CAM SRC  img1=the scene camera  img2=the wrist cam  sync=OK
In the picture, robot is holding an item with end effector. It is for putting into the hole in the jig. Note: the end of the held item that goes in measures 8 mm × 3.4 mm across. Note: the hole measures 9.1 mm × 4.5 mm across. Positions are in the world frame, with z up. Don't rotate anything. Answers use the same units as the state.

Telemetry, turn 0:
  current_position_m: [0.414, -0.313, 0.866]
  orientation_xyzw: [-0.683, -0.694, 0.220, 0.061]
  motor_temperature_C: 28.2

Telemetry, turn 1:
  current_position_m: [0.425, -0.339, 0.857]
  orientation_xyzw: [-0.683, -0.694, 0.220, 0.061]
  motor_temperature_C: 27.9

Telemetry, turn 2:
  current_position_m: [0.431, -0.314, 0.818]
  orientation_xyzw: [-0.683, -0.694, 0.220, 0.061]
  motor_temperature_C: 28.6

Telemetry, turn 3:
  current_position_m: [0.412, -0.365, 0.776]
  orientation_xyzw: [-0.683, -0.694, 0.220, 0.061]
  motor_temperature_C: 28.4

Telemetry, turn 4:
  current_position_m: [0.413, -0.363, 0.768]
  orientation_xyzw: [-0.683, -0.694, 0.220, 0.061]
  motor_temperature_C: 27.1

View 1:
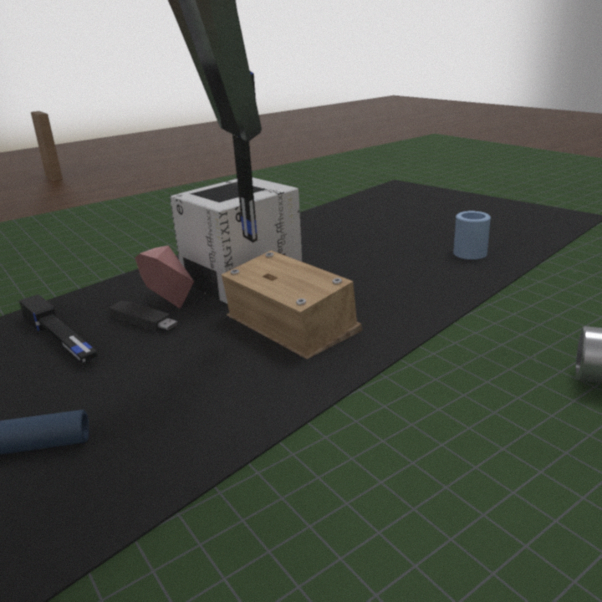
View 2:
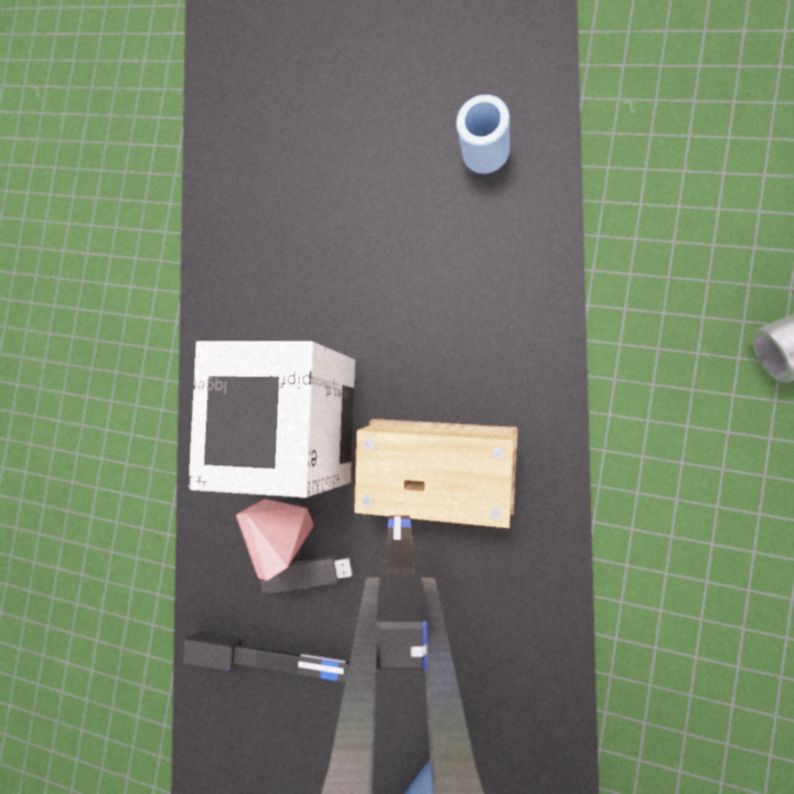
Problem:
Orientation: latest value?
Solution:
[-0.683, -0.694, 0.220, 0.061]
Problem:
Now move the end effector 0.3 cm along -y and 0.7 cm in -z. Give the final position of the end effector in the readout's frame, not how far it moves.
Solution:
[0.413, -0.366, 0.761]
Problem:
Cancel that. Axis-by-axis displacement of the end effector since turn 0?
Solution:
[-0.001, -0.050, -0.098]
